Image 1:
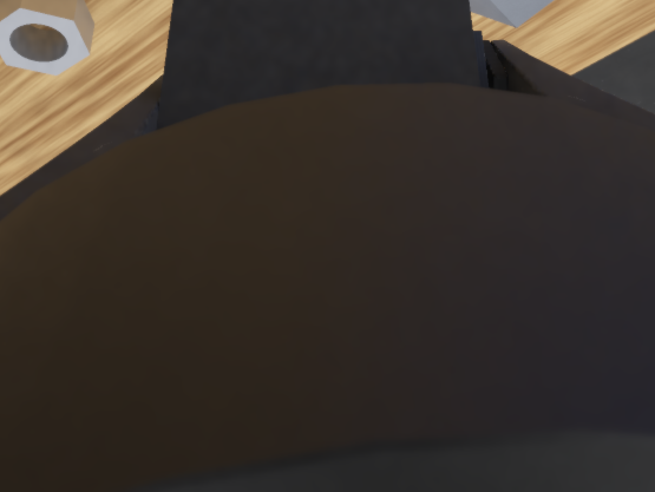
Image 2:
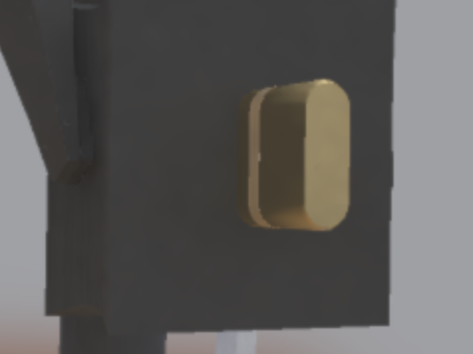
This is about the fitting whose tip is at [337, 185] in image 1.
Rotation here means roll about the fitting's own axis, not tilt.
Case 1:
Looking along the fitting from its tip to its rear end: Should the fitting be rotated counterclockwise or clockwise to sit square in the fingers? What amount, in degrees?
Clockwise, 4.2°

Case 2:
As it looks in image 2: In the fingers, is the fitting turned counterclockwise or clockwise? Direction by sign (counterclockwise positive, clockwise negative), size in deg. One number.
4.2

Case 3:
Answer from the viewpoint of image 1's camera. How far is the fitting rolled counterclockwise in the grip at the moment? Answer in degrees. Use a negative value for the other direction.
-4.2

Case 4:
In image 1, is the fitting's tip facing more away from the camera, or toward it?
Away
